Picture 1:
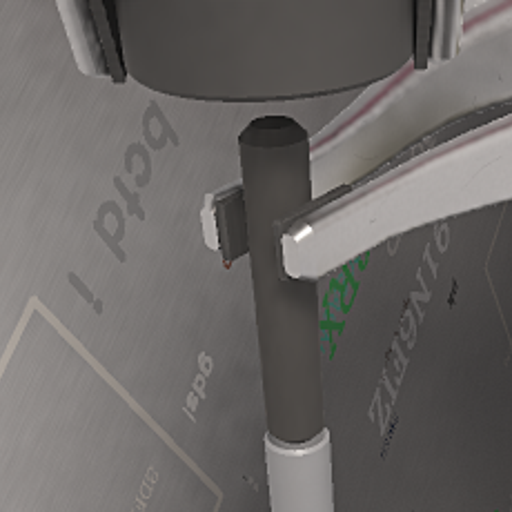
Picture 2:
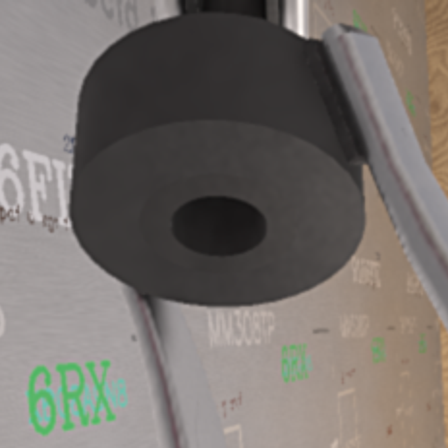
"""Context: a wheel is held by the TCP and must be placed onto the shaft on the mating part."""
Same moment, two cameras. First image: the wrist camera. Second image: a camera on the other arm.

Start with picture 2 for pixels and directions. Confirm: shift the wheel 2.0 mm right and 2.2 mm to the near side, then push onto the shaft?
Not yet. That move goes the wrong way. Shift the wheel 2.0 mm right and 2.2 mm to the far side. Then push it straight on.
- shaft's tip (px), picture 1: (272, 122)
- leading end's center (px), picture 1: (270, 60)
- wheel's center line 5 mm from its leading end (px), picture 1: (266, 20)
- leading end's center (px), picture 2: (220, 125)
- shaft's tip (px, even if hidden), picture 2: (235, 97)
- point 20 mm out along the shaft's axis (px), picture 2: (234, 212)
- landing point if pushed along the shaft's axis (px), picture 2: (220, 85)
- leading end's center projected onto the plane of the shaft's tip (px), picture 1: (274, 115)

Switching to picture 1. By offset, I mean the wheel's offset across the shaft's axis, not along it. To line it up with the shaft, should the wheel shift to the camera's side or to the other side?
the camera's side

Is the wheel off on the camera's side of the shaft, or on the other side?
the other side
